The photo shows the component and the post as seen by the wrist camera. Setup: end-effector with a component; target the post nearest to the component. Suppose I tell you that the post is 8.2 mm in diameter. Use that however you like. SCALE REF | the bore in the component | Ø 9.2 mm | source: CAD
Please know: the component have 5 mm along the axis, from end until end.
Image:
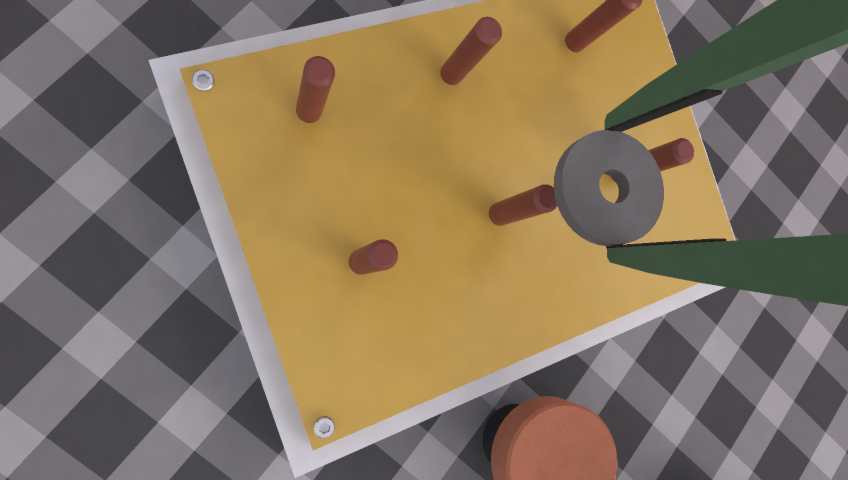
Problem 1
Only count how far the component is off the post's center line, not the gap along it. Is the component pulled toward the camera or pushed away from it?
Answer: pushed

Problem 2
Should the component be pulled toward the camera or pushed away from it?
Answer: pulled

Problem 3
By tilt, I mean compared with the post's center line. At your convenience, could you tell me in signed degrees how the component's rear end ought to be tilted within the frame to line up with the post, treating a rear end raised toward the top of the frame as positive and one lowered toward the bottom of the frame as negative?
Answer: -3°
